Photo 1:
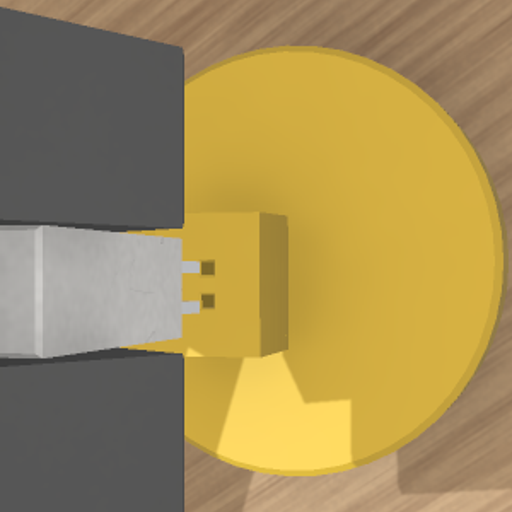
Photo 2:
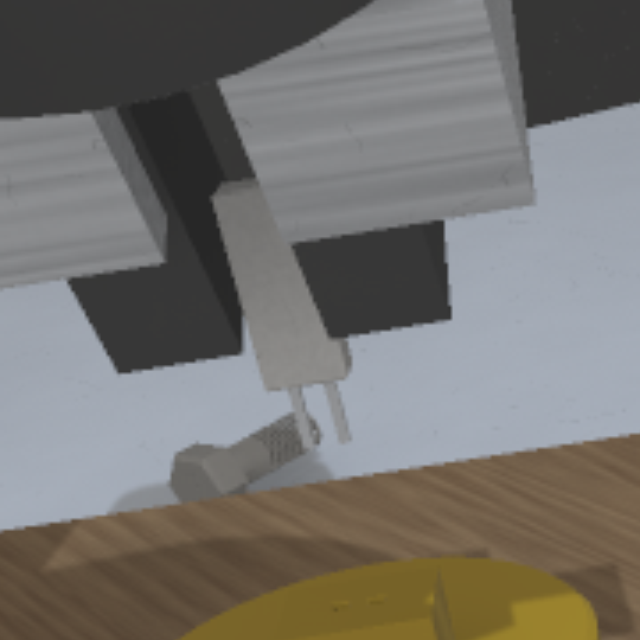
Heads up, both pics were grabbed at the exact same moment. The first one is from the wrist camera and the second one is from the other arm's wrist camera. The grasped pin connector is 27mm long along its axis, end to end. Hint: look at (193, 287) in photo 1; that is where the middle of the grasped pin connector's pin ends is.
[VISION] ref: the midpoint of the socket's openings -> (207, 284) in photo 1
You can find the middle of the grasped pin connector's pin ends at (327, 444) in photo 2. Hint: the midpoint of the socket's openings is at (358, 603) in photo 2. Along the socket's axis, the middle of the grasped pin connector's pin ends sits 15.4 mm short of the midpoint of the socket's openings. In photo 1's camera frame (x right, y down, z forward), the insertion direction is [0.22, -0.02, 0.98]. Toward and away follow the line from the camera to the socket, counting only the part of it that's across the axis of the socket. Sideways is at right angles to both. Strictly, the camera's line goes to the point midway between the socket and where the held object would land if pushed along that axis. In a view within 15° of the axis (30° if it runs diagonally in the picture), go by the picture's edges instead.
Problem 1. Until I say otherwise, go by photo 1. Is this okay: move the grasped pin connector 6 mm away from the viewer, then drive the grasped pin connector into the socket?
Yes. It's already straight, so go ahead.
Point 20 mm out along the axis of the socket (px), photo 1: (109, 291)
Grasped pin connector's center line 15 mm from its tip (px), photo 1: (108, 289)
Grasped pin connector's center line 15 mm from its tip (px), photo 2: (290, 303)
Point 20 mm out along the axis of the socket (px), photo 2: (313, 421)
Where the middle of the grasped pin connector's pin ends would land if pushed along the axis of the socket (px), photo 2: (361, 579)
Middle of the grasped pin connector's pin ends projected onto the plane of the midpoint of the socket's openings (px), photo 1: (256, 282)
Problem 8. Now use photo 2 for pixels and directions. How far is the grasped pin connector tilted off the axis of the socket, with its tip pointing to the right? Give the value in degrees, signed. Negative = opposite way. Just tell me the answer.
+1
